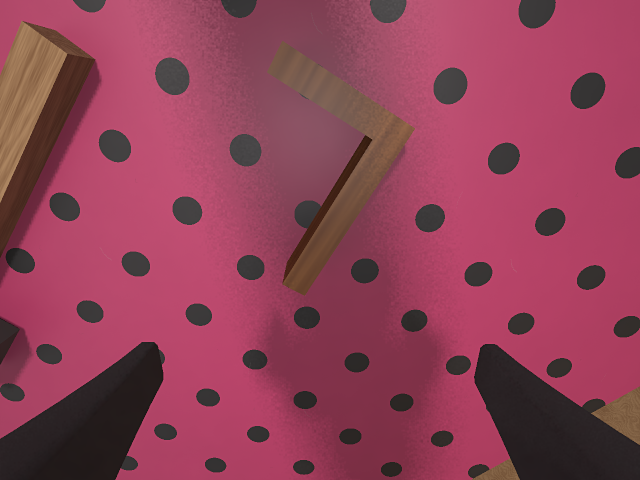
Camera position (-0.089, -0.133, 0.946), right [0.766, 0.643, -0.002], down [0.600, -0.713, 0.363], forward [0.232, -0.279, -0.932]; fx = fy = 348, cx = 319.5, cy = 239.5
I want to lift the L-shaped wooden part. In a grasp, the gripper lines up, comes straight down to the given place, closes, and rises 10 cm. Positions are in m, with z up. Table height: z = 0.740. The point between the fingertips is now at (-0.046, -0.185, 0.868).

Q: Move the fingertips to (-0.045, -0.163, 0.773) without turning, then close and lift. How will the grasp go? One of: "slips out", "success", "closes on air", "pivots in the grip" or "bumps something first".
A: closes on air

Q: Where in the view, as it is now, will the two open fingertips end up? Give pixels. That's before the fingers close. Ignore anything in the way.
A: (263, 208) and (435, 210)

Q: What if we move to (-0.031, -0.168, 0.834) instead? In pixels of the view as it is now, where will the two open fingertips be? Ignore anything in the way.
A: (259, 291) and (501, 292)

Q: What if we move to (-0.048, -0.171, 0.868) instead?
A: (181, 324) and (512, 326)

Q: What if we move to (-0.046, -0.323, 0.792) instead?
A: (96, 415) and (245, 416)

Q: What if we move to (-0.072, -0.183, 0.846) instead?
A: (122, 269) and (400, 271)

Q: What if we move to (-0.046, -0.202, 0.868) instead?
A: (132, 394) and (434, 396)
